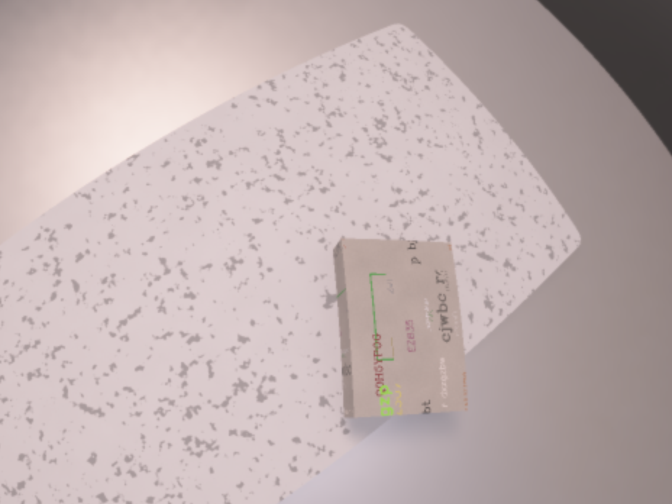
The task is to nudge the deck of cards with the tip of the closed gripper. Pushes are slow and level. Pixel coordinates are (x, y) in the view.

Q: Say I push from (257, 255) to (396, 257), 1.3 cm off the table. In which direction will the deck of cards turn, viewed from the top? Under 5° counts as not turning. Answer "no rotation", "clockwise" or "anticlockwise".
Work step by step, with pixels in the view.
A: In the view, it goes mostly right.
The center of mass is at (401, 327).
The push's line passes above the center of mass.
Pushing right, above the center of mass, turns it clockwise.
Answer: clockwise
